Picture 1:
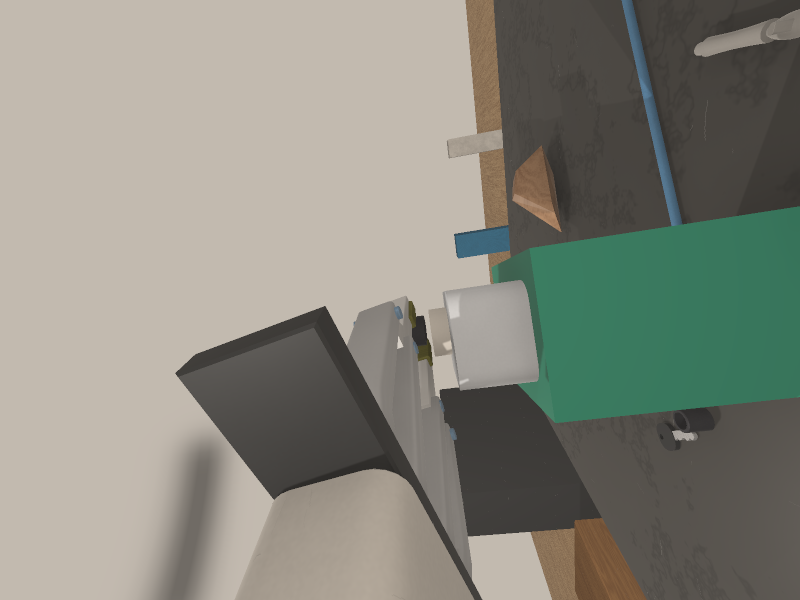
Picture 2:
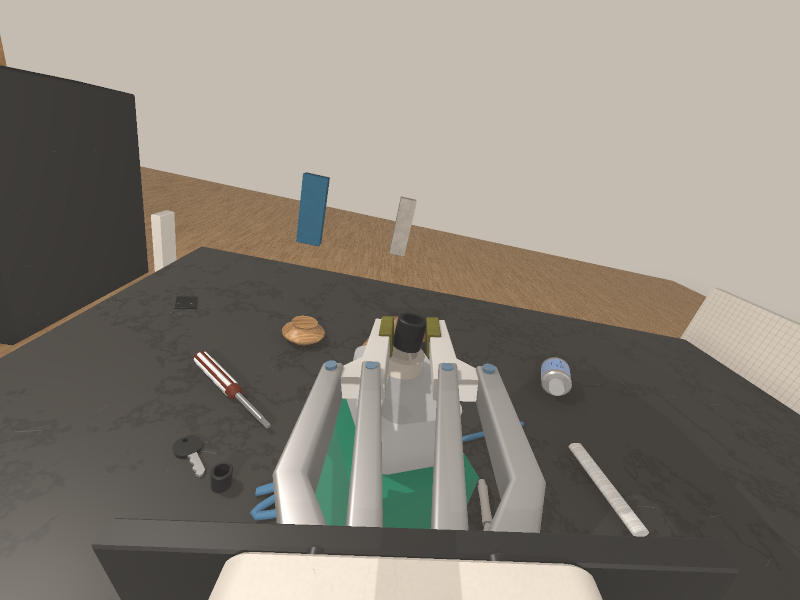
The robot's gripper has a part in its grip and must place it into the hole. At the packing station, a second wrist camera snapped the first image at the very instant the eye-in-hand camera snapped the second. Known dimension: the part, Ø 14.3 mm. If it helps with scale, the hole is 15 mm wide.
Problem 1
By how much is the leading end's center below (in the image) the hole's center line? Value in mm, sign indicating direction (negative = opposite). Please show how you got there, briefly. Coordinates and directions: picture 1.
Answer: Leading end at [425, 330], hole at [431, 332]
Gap along the axis ≈ 2.9 mm
Pushed straight in, it lands at [431, 329]
Its miss has a component of 3.7 px up in the image
Scale that way ≈ 2.1 px/mm
Offset = 3.7 / 2.1 = 1.8 mm
Answer: -1.8

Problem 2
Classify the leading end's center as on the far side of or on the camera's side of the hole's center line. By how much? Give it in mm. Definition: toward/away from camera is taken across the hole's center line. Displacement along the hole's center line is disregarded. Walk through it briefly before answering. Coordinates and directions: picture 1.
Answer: Picture 1: leading end at [425, 330], hole at [431, 332]
Picture 2: leading end at [406, 345], hole at [402, 351]
Let g be the gap along the axis, d the offset away from picture 1's camera, and s the offset downward in picture 1
s ≈ -1.7 mm
In picture 1 it looks 2.9 mm out along the axis: 1.0 g - 0.02 d = 2.9
In picture 2 it looks 1.0 mm across the axis (right is positive): -0.57 d - 0.82 s = 1.0
Solving: g = 2.9 mm, d = 0.7 mm
Answer: Far side, 0.7 mm

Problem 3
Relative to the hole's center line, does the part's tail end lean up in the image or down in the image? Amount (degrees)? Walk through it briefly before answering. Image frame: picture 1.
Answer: Leading end at [425, 330]
10 mm back along its center line: [404, 332]
If it were straight, that would be at [404, 333]
The difference has a component of 0.4 px up in the image
At about 2.08 px/mm, that's 0.4 / 2.08 = 0.2 mm
Its tail end leans asin(0.2 / 10) = 1° that way, so its leading end points down in the image
Answer: Up, 1°
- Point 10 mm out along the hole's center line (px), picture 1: [411, 335]
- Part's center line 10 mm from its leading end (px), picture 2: [411, 327]
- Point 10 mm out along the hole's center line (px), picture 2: [407, 334]
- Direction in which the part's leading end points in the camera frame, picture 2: [-0.21, 0.91, 0.35]
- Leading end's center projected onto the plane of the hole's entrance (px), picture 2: [405, 350]

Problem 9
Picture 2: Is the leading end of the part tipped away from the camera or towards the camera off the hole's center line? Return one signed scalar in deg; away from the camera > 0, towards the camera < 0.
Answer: -3

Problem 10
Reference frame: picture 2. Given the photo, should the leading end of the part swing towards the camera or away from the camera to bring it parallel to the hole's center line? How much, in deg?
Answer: Away, 3°
